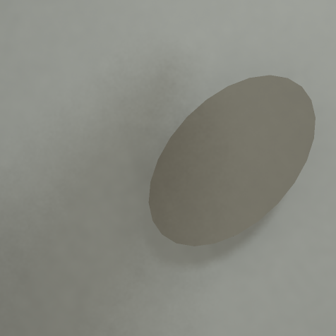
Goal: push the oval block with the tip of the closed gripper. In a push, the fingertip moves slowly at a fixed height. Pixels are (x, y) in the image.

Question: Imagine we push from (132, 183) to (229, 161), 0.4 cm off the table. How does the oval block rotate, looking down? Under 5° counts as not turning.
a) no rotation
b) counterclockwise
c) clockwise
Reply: a
